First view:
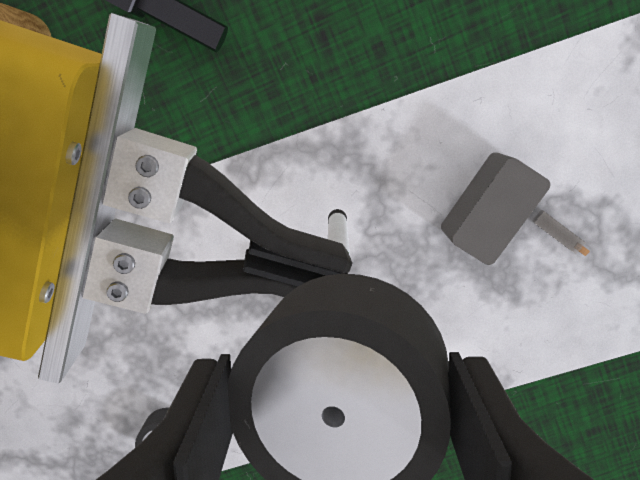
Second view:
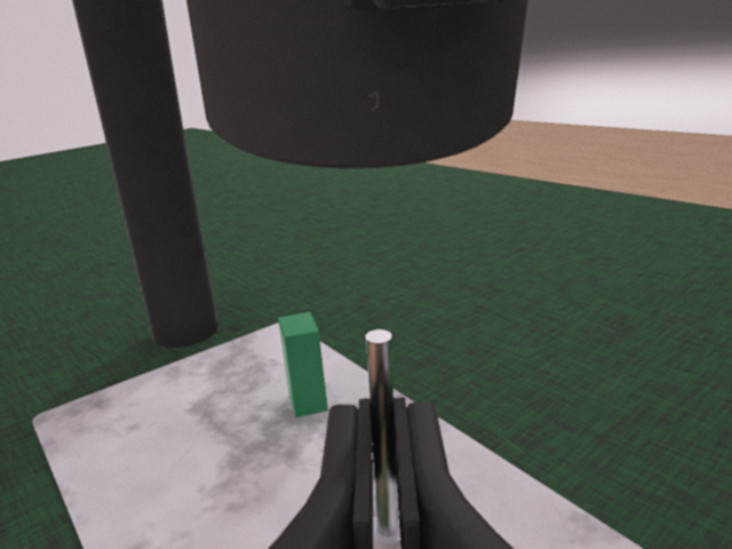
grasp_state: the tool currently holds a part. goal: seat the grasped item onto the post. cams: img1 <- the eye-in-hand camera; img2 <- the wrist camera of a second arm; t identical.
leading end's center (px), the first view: (351, 361)
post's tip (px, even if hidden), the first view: (339, 301)
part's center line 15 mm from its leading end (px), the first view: (337, 405)
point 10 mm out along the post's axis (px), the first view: (339, 319)
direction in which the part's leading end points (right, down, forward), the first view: [0.22, -0.25, 0.94]
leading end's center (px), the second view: (359, 110)
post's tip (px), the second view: (378, 336)
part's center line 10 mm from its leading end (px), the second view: (358, 21)
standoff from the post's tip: 29.7 mm
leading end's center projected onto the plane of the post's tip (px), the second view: (371, 329)
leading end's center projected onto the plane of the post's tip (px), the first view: (348, 300)
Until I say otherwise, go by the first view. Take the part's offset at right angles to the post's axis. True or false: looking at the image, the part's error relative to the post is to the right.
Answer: True
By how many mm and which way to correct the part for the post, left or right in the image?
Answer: 2.2 mm left
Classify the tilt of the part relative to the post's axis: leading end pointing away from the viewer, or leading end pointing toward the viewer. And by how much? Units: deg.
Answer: away, 2°
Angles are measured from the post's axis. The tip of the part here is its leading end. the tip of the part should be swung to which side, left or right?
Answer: left
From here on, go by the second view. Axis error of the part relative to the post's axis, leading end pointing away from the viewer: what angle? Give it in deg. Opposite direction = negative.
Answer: 11
